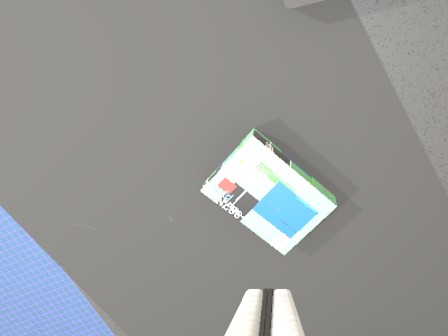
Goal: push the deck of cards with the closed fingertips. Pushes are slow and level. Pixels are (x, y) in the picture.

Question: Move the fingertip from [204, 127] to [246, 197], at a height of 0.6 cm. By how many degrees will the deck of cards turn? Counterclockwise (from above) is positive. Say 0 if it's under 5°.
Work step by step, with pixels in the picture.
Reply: In the picture, it goes mostly down.
The center of mass is at [269, 193].
The push's line passes left of the center of mass.
Pushing down, left of the center of mass, turns it counterclockwise.
Answer: 20
